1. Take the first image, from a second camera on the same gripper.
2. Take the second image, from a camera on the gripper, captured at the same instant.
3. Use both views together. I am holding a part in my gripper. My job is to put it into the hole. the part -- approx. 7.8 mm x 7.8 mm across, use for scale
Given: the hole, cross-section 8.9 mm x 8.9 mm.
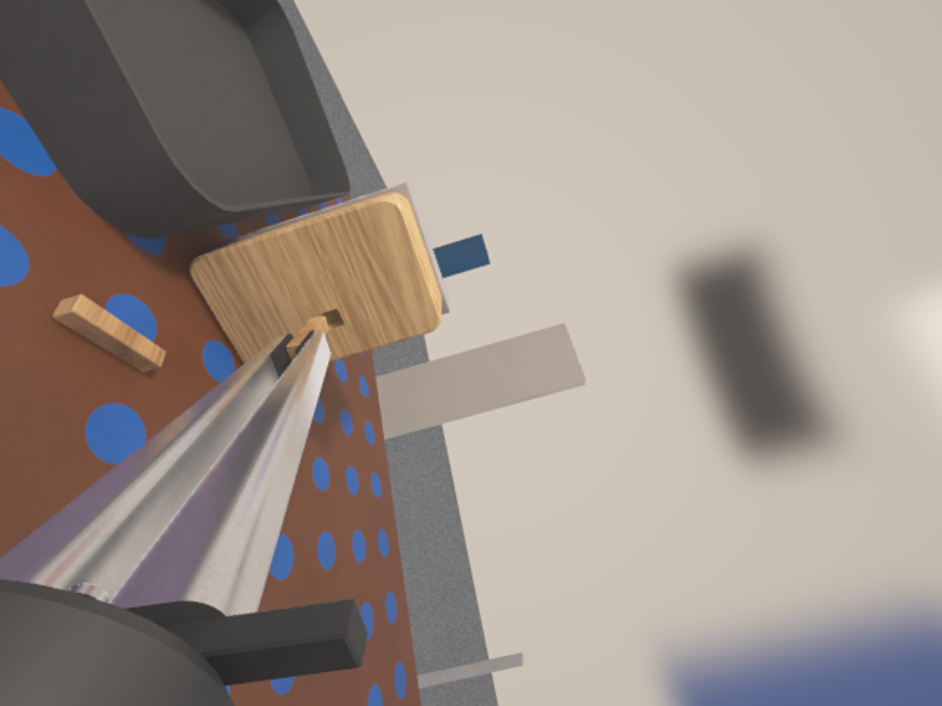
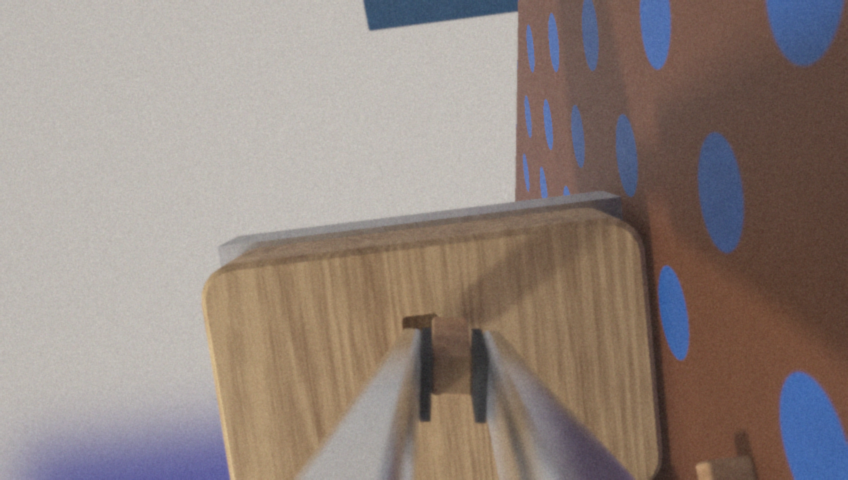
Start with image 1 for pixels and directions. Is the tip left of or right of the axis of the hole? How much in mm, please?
left, 6.0 mm
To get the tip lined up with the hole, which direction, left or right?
right
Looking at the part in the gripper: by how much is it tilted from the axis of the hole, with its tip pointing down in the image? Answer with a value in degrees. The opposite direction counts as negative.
0
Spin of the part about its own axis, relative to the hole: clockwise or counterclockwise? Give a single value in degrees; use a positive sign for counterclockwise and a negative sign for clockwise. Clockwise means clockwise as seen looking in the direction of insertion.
-8
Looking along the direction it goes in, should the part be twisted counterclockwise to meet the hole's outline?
Yes.
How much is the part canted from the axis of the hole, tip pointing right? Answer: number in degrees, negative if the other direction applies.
0
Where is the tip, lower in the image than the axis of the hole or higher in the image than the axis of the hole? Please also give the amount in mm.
lower, 1.6 mm
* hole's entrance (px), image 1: (332, 319)
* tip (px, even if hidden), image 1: (319, 323)
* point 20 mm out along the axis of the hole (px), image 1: (321, 335)
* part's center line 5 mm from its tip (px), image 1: (316, 327)
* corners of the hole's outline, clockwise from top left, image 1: (320, 313), (337, 308), (344, 324), (328, 329)
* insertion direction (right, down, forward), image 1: [-0.05, -0.43, 0.90]
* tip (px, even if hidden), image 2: (449, 332)
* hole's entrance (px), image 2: (422, 333)
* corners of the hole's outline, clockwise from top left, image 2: (401, 317), (439, 312), (443, 349), (406, 353)
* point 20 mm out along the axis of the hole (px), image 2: (421, 357)
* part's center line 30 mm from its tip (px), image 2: (451, 371)
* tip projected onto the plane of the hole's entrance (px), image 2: (448, 330)
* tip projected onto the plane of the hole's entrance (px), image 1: (320, 322)
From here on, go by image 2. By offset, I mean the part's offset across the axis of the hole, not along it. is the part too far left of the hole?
no
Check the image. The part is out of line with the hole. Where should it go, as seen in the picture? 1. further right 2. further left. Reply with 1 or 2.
2
